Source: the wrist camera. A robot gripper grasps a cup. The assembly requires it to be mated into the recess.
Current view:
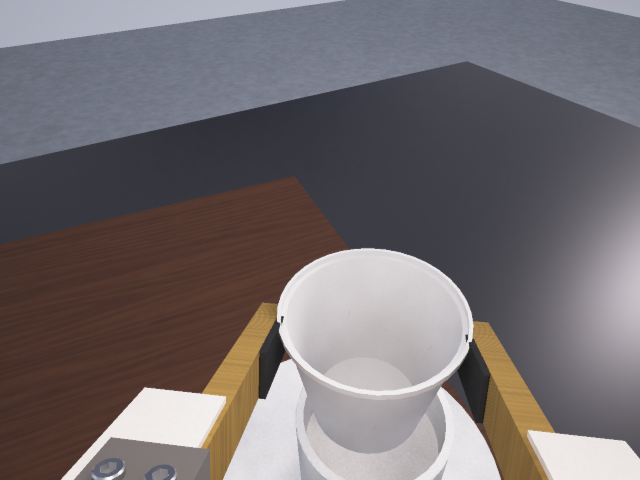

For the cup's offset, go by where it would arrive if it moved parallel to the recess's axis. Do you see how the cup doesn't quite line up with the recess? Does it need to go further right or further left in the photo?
It needs to go further right.

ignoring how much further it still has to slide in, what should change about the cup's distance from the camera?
make it closer

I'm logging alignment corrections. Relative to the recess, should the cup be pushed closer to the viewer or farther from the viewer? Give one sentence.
It should be pushed closer to the viewer.
